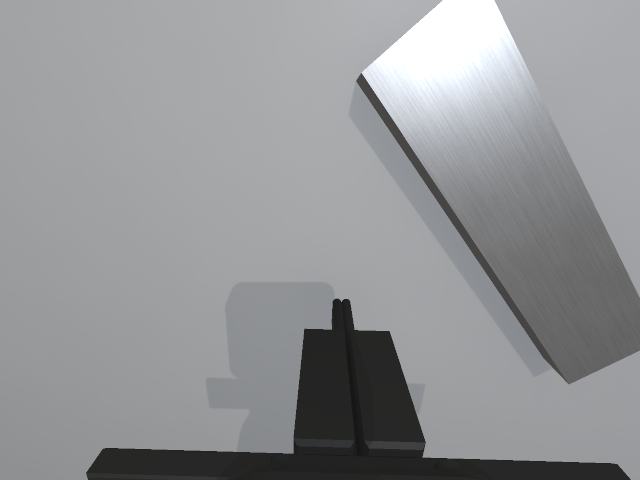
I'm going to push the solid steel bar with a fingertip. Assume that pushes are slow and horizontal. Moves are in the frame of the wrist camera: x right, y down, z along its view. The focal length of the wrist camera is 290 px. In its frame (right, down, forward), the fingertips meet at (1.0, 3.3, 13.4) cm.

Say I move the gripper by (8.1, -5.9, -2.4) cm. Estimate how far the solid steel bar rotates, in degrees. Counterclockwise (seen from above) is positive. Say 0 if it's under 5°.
-30

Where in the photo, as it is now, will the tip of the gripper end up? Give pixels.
(559, 169)

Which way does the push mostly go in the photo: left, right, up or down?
right

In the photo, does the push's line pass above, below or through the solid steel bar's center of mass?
Above it

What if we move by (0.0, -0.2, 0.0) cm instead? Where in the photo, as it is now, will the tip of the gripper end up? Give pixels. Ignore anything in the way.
(340, 306)

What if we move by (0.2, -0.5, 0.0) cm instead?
(344, 300)

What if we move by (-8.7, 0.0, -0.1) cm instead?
(151, 311)
